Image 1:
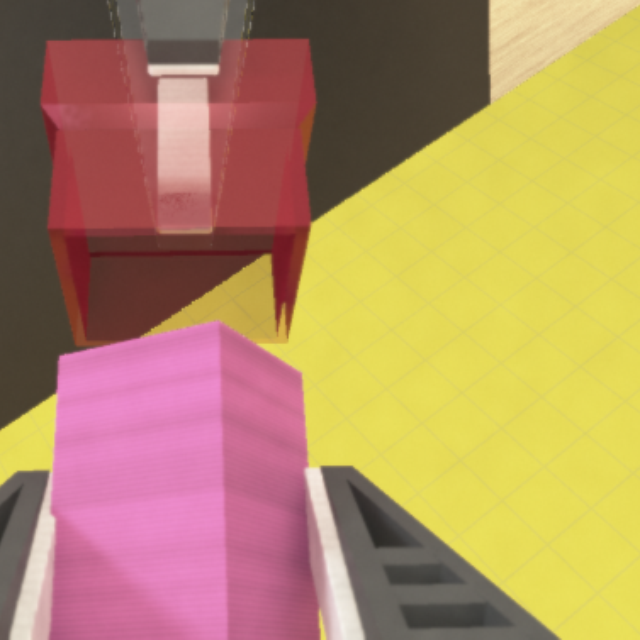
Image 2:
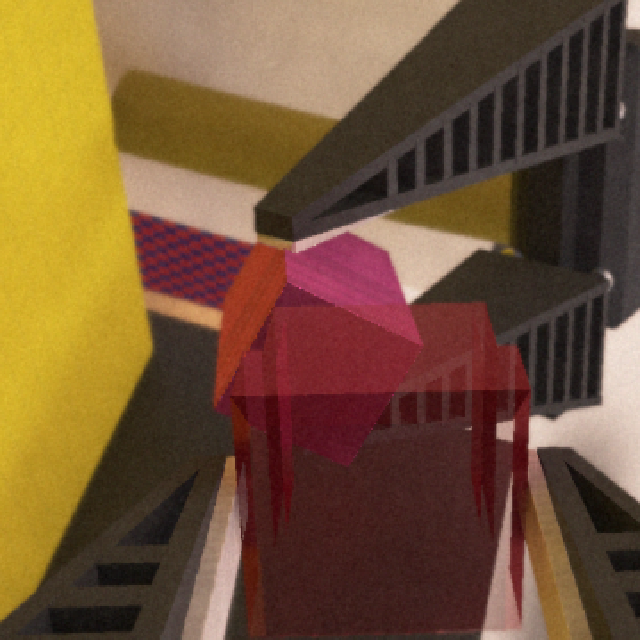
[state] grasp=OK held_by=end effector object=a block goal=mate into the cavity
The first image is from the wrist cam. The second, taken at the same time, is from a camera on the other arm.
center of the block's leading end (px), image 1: (184, 364)
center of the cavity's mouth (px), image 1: (181, 292)
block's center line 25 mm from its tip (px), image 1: (187, 625)
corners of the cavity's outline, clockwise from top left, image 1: (63, 236), (295, 234), (276, 338), (86, 341)
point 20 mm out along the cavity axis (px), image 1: (182, 490)
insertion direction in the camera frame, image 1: [-0.02, -0.83, 0.55]
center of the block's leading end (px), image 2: (319, 378)
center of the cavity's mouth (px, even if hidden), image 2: (381, 398)
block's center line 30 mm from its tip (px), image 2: (306, 281)
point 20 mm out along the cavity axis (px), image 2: (379, 322)
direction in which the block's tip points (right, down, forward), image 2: [0.14, 0.31, -0.94]
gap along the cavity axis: 4.4 mm
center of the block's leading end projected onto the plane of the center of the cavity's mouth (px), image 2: (316, 397)
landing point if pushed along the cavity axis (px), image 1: (184, 326)

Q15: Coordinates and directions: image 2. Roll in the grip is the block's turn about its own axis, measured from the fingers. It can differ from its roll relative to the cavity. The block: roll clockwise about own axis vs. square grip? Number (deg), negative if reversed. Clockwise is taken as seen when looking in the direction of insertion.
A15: -31.0

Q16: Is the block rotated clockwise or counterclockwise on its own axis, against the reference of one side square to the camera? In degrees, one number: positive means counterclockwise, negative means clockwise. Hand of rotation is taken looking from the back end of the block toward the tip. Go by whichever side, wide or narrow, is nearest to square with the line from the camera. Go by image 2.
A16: 35.2

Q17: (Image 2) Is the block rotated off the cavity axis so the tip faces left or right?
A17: right

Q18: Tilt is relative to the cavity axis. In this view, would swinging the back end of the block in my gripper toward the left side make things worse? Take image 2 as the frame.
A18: Yes

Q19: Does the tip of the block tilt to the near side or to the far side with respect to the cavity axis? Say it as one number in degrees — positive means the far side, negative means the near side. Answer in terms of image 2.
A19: -0.6

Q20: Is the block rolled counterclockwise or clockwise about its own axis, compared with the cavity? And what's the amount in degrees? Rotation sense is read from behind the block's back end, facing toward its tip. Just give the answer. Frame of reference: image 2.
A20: counterclockwise, 31.0 degrees
